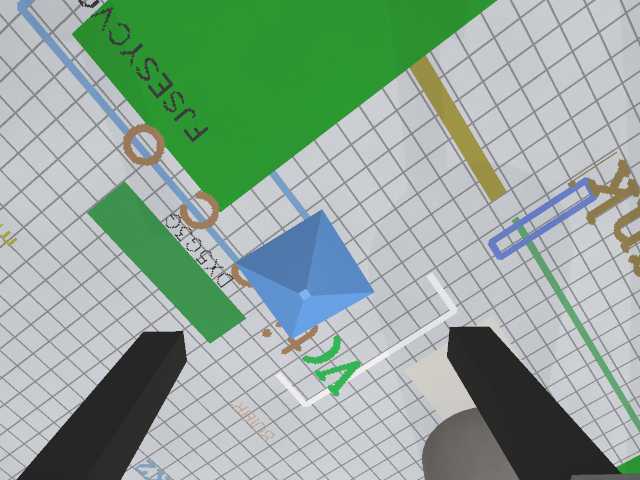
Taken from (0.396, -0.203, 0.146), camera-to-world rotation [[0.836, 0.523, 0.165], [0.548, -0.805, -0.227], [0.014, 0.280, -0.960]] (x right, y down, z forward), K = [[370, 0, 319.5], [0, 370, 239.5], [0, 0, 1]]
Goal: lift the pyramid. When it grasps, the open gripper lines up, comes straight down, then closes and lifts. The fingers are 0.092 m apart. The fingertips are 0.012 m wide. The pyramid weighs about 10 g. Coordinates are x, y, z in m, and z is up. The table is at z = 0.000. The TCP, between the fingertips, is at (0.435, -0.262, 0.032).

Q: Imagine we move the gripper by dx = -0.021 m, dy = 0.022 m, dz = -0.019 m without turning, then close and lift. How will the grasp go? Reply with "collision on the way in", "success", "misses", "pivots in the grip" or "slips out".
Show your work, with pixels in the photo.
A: Open fingertips: (179, 248) and (422, 244)
Their height above the table: 0.012 m
Way in: clear.
Between the pads: nothing. They close 0.002 m short of it.
Answer: misses
